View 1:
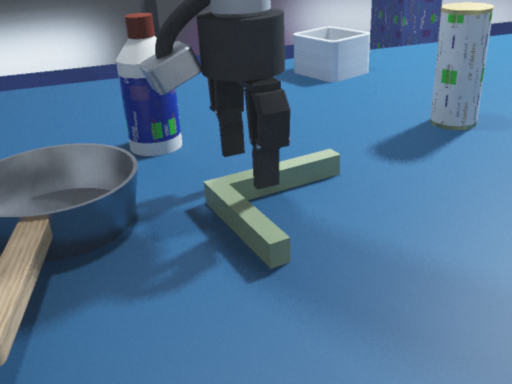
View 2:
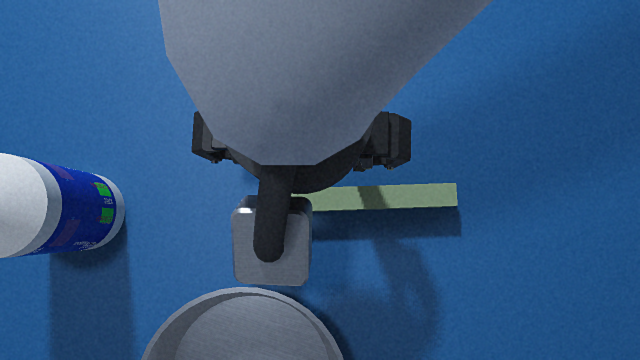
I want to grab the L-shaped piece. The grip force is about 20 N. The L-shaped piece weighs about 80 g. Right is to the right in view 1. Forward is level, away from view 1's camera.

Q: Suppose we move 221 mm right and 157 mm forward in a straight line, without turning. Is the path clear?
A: No.
